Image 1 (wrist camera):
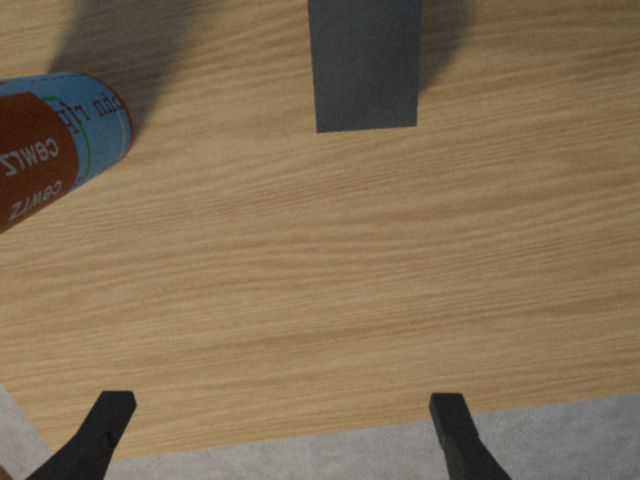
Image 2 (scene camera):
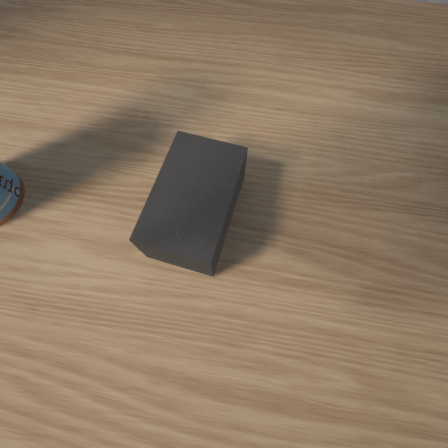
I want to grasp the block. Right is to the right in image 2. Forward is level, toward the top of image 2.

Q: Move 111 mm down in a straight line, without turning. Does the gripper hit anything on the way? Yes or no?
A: No
